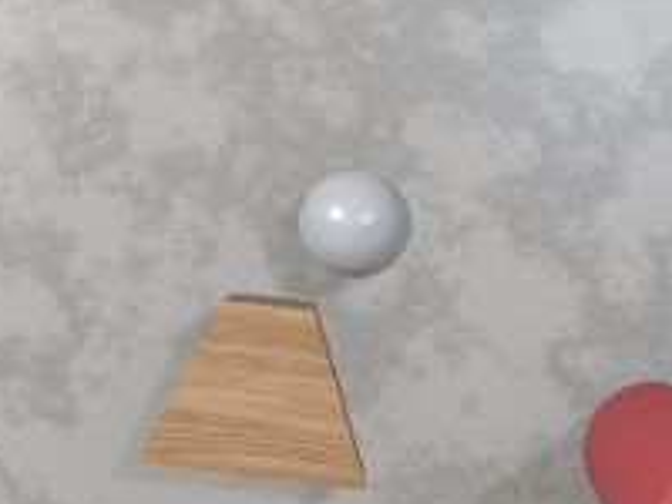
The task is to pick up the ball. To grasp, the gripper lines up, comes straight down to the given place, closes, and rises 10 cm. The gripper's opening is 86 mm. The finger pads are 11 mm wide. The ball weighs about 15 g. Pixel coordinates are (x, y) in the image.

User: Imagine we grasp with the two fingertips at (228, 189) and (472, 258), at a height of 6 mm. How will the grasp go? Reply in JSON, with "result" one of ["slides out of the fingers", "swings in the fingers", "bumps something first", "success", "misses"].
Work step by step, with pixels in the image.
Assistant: Way in: clear.
The fingers overlap it by 30 mm from their tips.
Width at the pads: 35 mm
Once gripped, the pads press on it head-on.
Weight: about 15 g
Center of mass: (355, 224), 1 mm horizontally from the middle of where it's gripped
The pads can hold that.
Answer: {"result": "success"}
